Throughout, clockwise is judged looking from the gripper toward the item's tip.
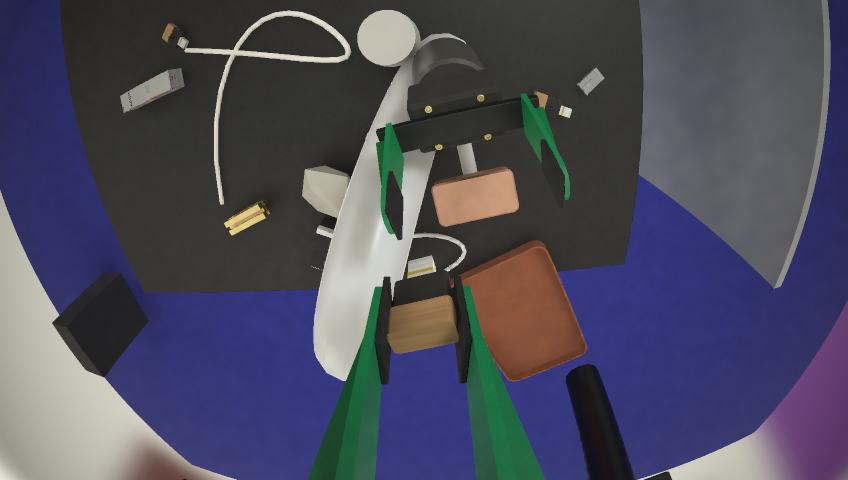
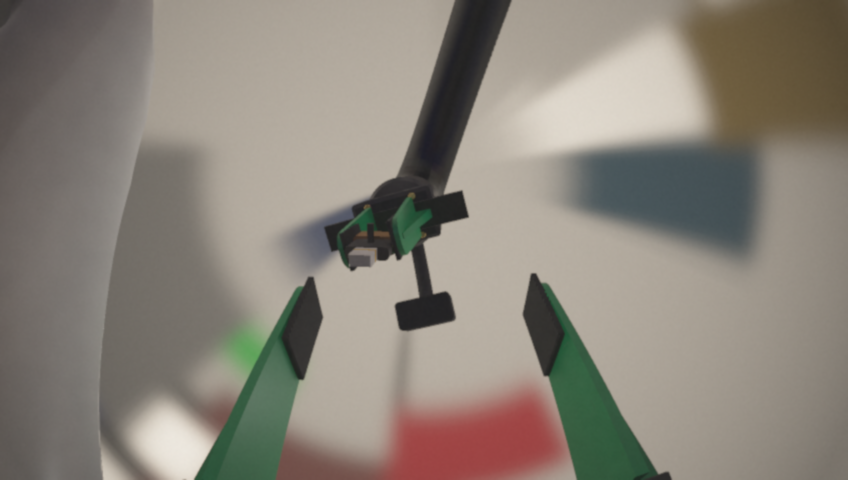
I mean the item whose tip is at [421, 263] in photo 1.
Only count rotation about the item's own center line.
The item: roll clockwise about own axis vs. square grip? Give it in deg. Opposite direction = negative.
-15

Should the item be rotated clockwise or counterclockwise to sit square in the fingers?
clockwise
